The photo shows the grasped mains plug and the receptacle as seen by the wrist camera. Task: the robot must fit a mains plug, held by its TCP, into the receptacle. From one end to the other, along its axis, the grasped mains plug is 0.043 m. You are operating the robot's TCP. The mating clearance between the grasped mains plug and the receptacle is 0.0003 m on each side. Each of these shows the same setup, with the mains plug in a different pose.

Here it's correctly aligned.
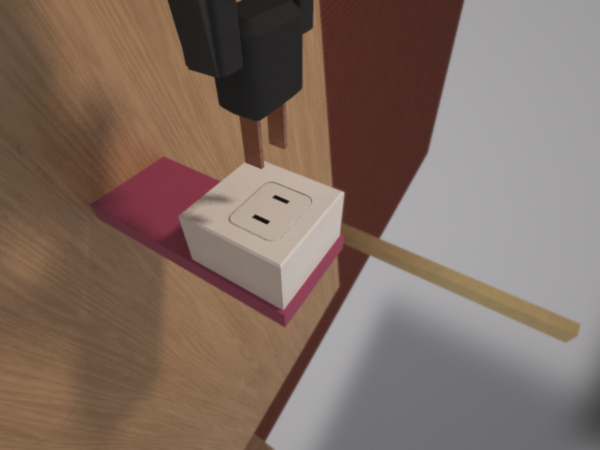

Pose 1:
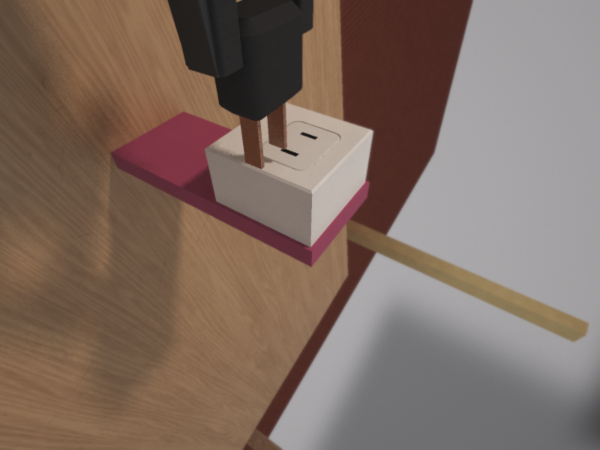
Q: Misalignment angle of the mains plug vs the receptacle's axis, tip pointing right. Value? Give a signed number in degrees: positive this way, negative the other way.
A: 0

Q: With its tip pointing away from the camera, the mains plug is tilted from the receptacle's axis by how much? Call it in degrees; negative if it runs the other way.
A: 0

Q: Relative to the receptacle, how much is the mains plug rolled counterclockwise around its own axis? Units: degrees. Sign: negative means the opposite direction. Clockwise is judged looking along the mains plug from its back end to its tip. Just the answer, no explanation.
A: 1

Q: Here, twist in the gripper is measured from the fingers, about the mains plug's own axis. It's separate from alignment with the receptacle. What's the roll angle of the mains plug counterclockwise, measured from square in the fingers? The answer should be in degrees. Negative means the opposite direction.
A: 0

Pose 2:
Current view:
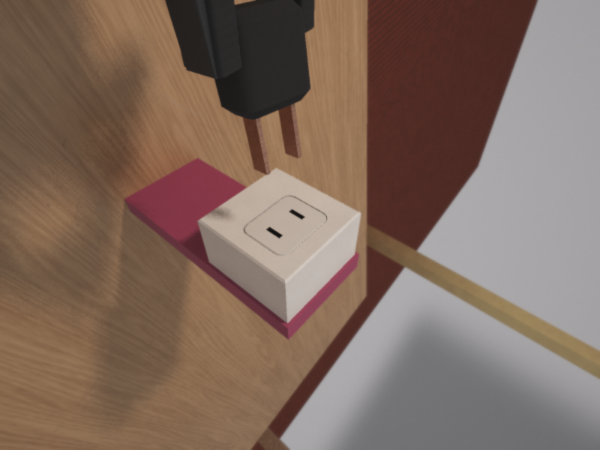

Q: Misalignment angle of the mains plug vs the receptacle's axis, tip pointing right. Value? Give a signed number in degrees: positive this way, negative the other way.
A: 6

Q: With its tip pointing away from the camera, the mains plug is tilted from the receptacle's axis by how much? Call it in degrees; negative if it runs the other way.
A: -10

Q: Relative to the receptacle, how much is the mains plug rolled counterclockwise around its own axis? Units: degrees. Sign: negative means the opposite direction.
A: -6

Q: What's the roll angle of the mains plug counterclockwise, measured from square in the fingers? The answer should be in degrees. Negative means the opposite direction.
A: -14

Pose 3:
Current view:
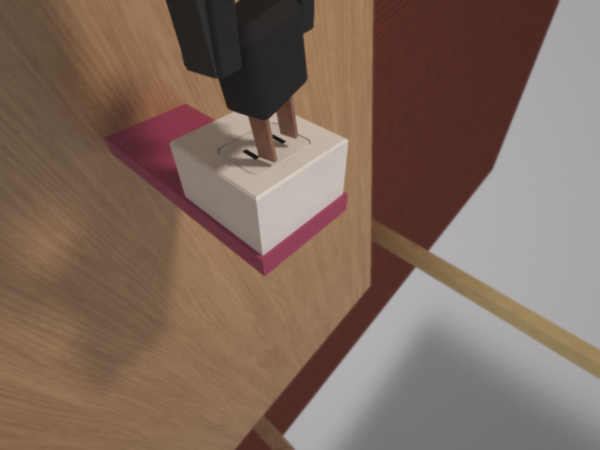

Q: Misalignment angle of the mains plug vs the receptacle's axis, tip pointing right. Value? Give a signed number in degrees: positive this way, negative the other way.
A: 7

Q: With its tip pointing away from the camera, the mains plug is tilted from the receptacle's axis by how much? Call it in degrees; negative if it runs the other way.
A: 6

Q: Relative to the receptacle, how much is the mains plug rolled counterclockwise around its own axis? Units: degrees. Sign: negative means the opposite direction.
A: 11

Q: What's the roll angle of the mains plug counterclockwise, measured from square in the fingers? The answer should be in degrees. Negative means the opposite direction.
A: 0

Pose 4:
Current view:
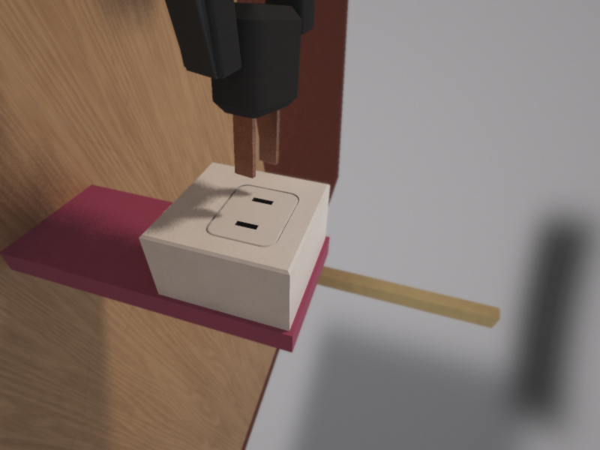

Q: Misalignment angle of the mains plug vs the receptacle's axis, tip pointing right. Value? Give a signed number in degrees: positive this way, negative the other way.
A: -3

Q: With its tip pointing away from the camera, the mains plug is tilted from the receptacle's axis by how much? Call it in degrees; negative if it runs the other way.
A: -8

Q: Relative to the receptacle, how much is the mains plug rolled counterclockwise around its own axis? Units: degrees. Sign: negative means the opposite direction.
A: -11

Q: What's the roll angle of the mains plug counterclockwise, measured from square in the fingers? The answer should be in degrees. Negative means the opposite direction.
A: 4

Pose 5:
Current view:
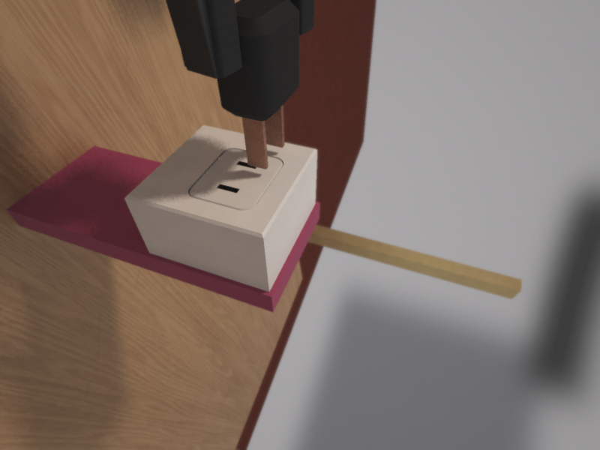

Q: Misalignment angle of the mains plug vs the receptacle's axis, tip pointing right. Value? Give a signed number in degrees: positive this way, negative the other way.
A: 0

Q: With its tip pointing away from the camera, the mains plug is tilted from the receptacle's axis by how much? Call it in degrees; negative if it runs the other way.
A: 0

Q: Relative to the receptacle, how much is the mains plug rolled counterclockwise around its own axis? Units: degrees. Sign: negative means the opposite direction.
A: -1

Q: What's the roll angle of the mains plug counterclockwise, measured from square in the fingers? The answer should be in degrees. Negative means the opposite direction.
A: 11

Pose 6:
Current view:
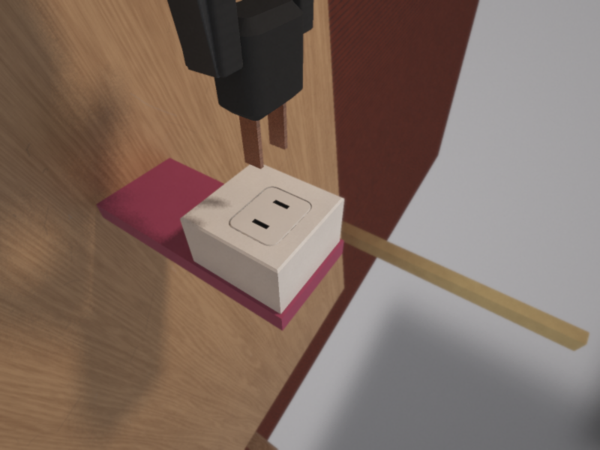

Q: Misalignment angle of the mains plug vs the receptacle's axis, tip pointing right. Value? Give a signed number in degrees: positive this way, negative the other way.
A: 0

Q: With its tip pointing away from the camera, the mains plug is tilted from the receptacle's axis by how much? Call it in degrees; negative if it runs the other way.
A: 0

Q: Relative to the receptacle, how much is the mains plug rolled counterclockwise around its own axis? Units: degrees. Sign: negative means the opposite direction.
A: 0

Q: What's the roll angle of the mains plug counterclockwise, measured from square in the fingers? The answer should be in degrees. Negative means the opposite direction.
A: -2

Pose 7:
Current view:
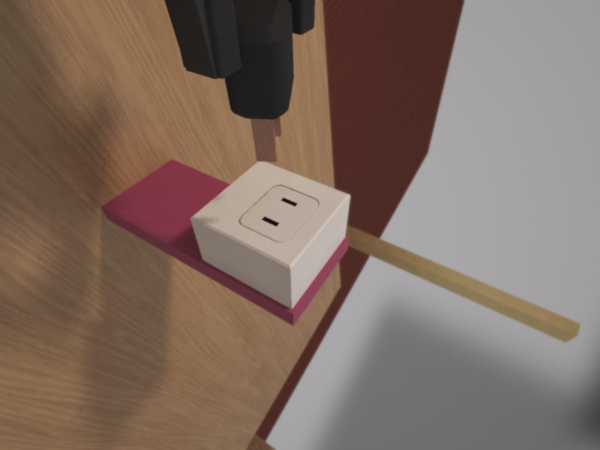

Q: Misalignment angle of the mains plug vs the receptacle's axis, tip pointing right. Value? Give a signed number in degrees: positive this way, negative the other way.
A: 1

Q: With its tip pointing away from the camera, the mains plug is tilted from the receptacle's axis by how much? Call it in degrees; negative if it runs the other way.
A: 7

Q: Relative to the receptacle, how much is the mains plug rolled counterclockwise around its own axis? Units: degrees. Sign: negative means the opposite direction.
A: 28

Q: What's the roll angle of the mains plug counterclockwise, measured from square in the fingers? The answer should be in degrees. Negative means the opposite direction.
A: 28
